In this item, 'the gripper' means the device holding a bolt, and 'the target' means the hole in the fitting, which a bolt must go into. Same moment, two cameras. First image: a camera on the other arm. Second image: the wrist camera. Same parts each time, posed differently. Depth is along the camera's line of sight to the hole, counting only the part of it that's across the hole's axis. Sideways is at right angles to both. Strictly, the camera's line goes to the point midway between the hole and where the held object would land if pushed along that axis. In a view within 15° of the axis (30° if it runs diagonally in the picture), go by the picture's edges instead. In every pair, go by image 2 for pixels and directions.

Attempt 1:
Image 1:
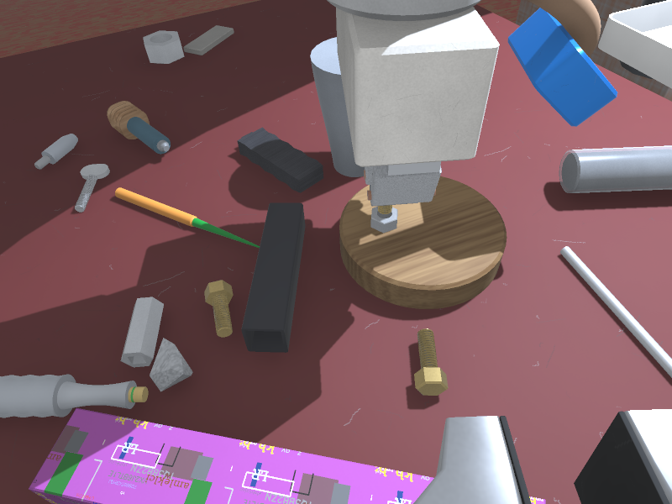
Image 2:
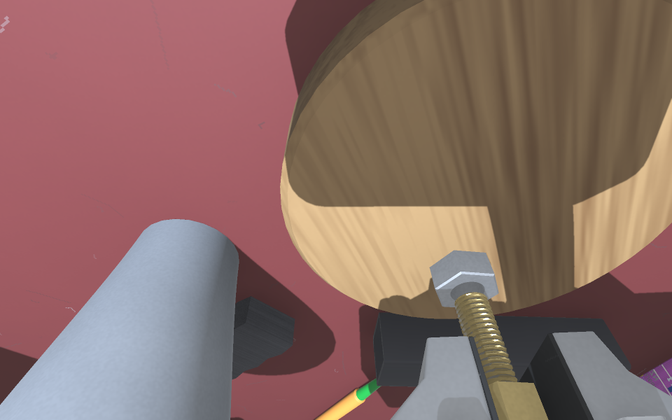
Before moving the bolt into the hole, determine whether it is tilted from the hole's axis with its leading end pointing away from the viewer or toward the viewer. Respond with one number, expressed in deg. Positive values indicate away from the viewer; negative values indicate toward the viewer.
0.0
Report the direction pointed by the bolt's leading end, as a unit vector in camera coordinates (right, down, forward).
[-0.01, -0.66, 0.75]

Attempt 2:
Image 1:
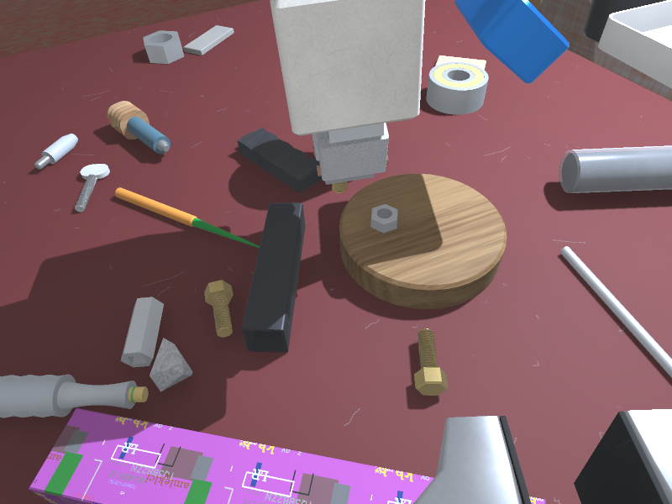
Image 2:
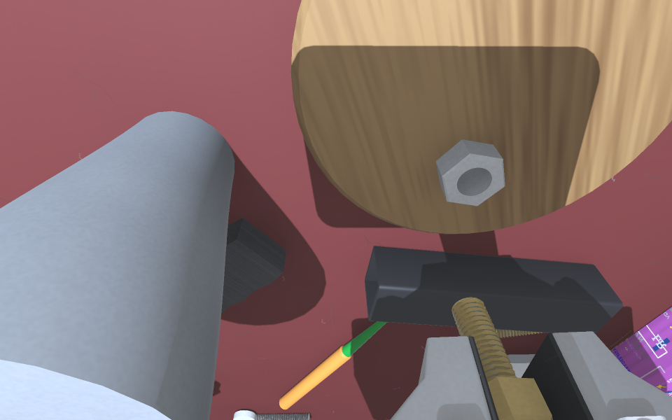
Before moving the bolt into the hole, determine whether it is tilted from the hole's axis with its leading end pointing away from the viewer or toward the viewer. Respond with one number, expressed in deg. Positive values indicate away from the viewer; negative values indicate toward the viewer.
3.7
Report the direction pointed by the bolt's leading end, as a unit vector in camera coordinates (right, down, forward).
[-0.02, -0.57, 0.82]

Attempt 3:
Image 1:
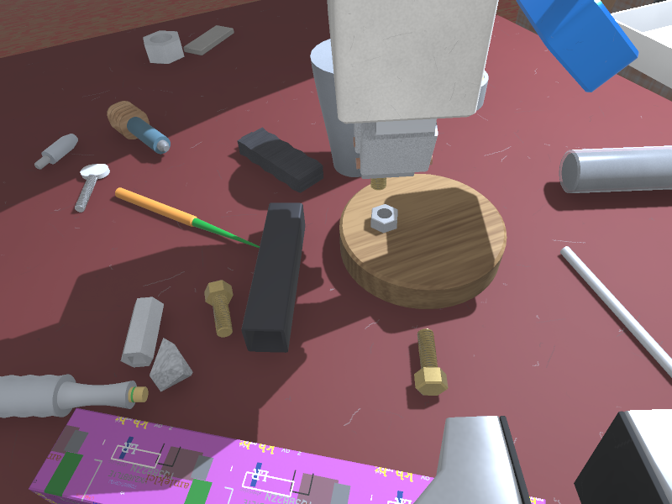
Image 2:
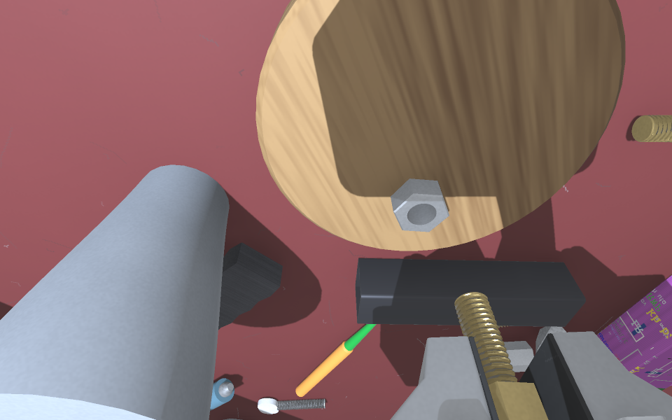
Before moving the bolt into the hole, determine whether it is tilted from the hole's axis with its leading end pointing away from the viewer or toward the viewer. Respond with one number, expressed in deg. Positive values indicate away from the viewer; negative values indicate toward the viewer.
0.0
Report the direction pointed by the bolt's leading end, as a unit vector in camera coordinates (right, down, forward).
[-0.01, -0.67, 0.75]

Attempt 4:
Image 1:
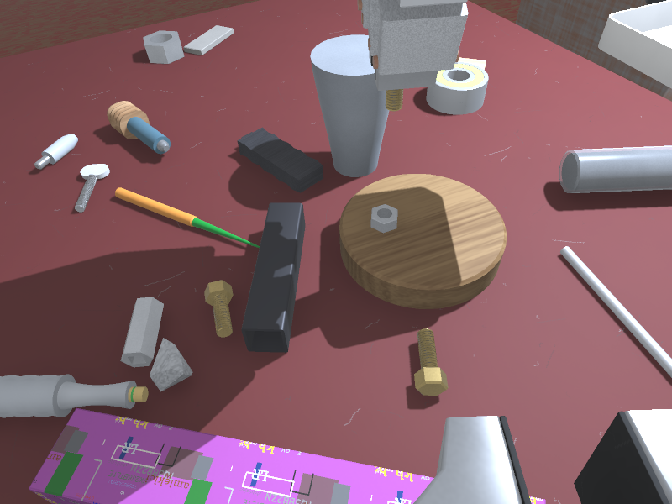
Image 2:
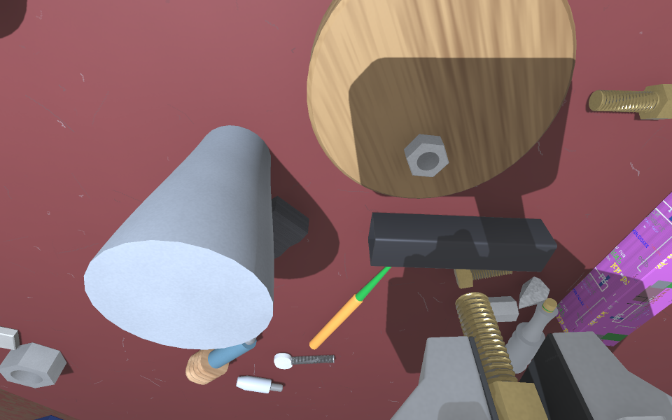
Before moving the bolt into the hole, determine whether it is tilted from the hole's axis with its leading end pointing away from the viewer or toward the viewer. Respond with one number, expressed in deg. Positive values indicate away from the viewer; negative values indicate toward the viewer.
-0.4
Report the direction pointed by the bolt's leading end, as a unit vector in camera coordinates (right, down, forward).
[0.00, -0.66, 0.75]

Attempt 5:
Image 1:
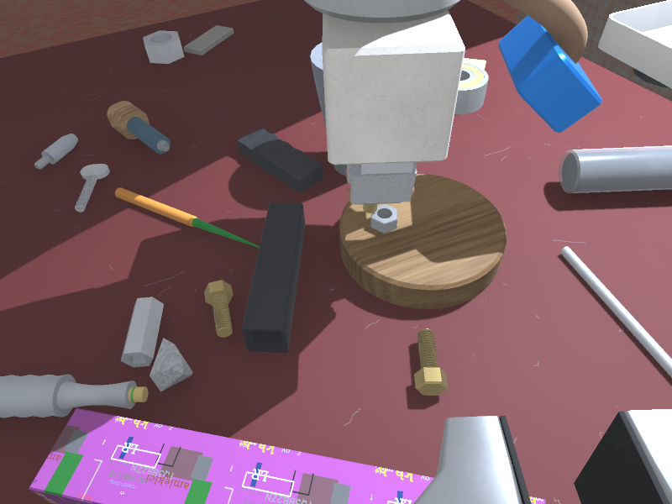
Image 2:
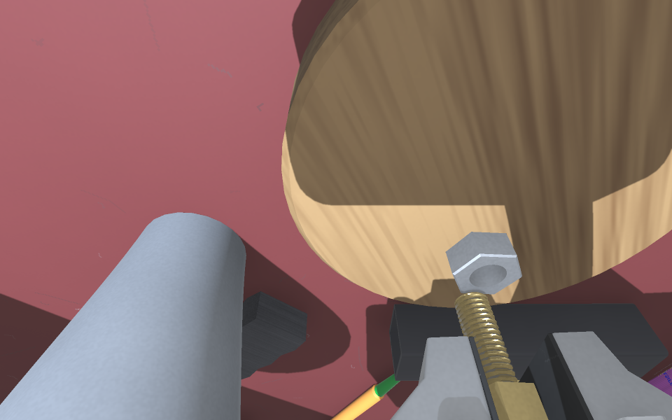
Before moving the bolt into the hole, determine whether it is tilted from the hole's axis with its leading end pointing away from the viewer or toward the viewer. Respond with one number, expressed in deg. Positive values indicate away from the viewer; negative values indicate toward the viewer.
0.0
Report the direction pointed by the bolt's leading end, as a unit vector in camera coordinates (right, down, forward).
[-0.01, -0.67, 0.74]
